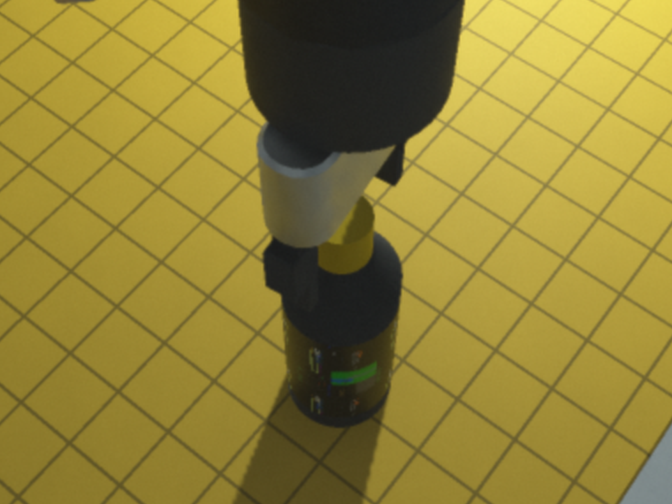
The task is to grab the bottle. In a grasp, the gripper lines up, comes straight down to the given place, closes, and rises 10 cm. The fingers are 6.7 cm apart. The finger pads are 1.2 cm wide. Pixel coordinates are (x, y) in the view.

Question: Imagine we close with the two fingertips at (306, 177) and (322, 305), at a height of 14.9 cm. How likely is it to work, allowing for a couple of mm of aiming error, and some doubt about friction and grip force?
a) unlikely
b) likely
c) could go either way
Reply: c
